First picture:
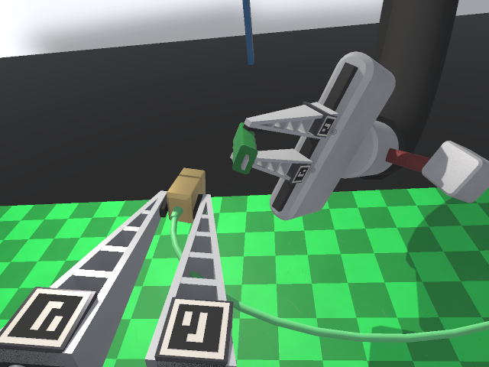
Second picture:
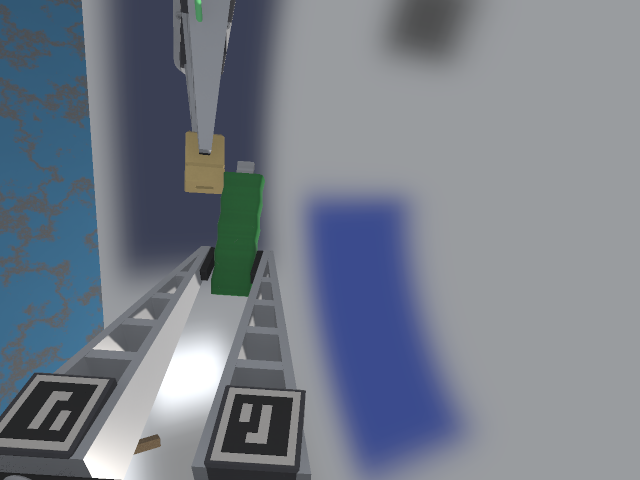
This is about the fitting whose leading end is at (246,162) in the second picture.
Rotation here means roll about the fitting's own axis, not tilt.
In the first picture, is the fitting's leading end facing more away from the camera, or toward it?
toward
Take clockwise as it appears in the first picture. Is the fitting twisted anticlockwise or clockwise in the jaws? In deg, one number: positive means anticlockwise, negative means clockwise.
0
